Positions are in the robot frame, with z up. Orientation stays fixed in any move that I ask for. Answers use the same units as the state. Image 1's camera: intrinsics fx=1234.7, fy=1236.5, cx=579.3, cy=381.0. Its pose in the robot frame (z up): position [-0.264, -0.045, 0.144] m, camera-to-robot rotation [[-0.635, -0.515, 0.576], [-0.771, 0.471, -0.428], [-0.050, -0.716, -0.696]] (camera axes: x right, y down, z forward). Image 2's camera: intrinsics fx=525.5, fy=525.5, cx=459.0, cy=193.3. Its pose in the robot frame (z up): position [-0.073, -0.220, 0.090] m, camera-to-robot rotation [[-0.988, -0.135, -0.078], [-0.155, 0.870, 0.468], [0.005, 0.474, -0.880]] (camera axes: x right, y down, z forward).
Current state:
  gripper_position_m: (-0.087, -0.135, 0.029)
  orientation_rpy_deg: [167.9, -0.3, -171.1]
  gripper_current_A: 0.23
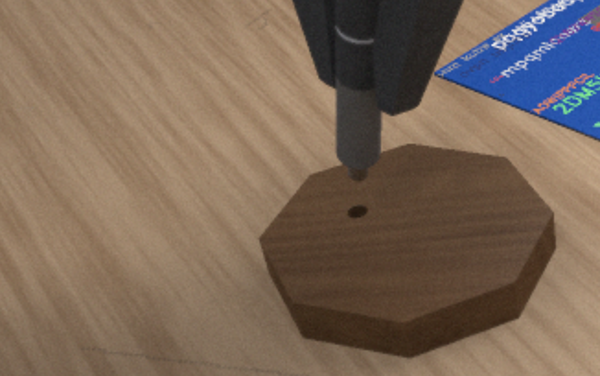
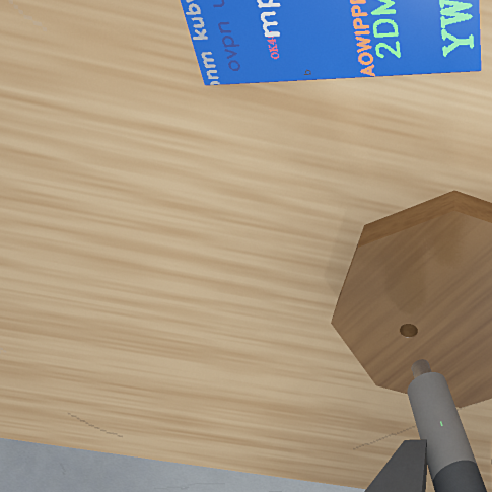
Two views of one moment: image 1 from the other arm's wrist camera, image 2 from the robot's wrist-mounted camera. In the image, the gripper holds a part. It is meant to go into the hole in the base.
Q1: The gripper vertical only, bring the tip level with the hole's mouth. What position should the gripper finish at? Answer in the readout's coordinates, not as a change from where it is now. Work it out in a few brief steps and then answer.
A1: Now at (-0.087, -0.135, 0.029)
Move by (0.000, 0.000, -0.010)
x: -0.087 + 0.000 = -0.087
y: -0.135 + 0.000 = -0.135
z: 0.029 - 0.010 = 0.019
Final answer: (-0.087, -0.135, 0.019)
